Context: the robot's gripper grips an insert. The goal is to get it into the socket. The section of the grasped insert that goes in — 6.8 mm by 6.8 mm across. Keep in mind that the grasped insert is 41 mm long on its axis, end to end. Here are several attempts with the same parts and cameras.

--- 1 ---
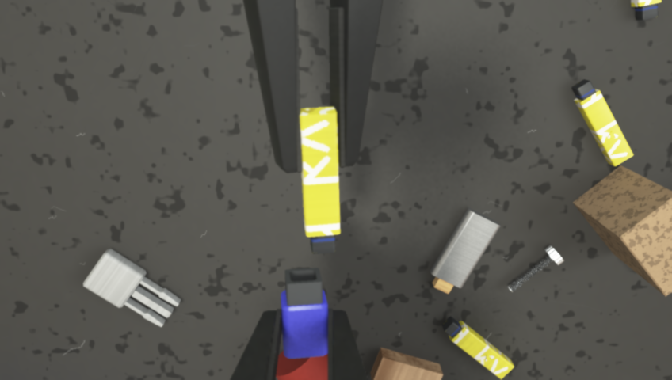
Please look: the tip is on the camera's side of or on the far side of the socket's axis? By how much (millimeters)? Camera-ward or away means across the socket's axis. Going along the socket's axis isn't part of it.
Camera's side, 2 mm

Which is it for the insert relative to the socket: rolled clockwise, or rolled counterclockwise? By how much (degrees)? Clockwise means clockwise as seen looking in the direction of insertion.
0°
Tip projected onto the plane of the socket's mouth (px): (323, 278)
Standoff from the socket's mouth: 9 mm

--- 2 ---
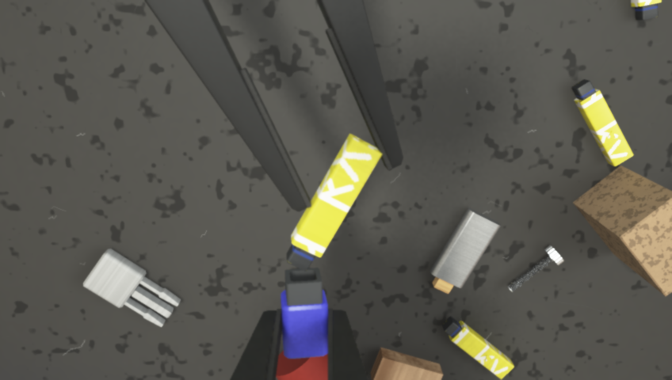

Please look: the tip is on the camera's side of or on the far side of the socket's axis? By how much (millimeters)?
0 mm

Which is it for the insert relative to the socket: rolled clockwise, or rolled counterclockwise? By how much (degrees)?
Clockwise, 2°
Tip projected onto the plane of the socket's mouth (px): (296, 276)
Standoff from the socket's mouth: 4 mm

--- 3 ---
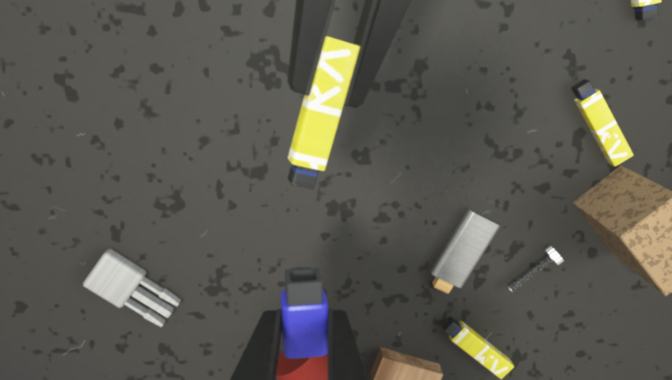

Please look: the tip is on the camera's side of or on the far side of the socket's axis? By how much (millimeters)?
Camera's side, 1 mm

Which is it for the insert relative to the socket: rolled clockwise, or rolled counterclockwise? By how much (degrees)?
Counterclockwise, 8°
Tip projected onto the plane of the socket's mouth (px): (303, 277)
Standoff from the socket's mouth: 29 mm

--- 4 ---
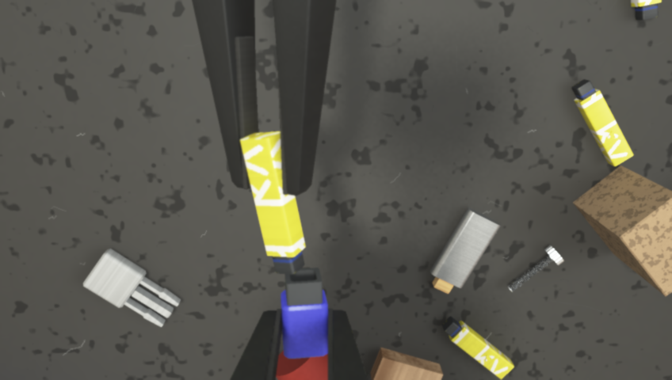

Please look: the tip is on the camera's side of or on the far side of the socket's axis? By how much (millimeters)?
0 mm

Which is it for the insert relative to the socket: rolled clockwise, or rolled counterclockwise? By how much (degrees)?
Clockwise, 35°
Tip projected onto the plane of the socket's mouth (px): (290, 276)
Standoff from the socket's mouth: 2 mm

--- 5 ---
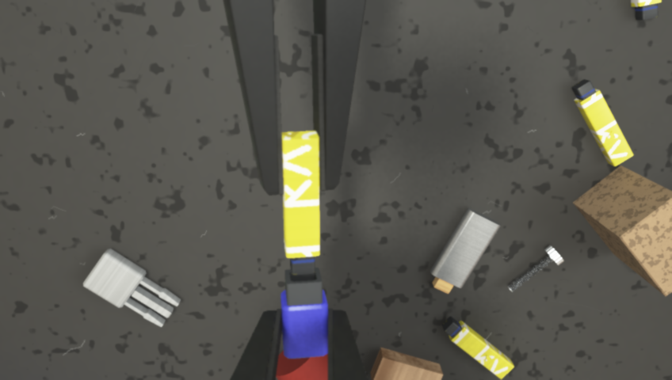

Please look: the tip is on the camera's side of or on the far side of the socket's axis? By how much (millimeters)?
Camera's side, 1 mm

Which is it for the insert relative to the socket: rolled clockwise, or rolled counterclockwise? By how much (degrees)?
Counterclockwise, 2°
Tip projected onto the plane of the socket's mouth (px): (302, 277)
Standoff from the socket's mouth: 3 mm

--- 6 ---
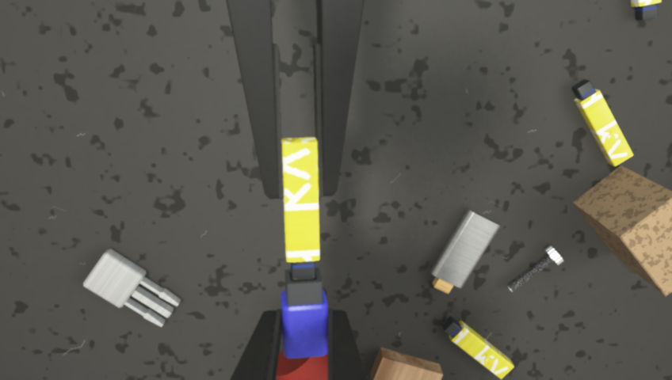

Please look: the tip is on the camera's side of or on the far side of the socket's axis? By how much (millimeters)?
0 mm

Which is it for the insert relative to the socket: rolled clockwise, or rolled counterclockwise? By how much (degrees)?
0°
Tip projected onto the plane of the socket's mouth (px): (303, 275)
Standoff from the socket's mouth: 0 mm
